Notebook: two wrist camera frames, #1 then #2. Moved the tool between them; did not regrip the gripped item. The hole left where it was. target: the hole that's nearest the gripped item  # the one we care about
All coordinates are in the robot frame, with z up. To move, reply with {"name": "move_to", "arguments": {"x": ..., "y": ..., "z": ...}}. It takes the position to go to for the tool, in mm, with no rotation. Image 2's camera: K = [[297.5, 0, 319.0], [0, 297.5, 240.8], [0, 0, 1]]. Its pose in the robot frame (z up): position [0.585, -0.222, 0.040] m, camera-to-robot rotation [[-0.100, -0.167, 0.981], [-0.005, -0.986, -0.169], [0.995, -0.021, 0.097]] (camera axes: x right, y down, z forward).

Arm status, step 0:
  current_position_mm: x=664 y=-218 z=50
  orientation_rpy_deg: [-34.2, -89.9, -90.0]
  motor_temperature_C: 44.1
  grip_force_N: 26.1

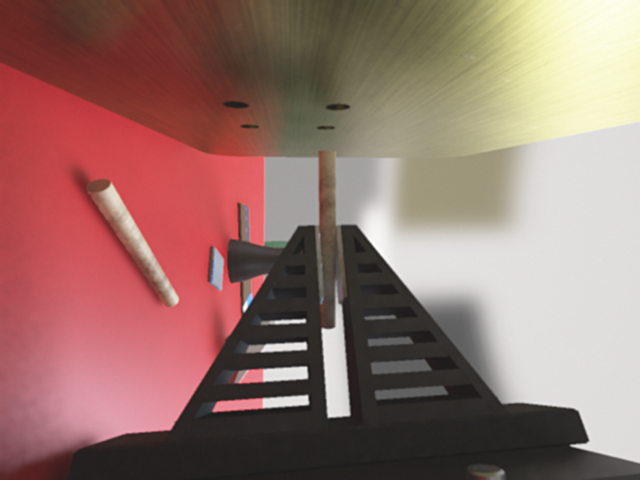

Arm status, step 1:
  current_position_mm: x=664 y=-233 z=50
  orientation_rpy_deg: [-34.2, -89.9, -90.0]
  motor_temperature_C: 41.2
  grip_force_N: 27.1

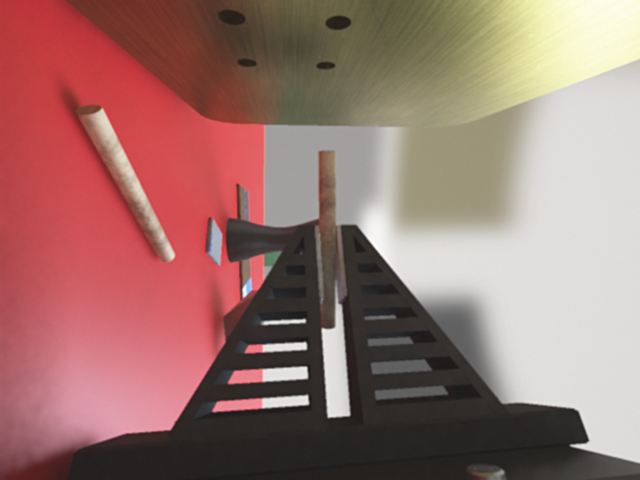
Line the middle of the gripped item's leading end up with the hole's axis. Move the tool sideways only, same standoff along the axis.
{"name": "move_to", "arguments": {"x": 666, "y": -233, "z": 50}}
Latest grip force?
27.1 N
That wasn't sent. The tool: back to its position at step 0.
{"name": "move_to", "arguments": {"x": 664, "y": -218, "z": 50}}
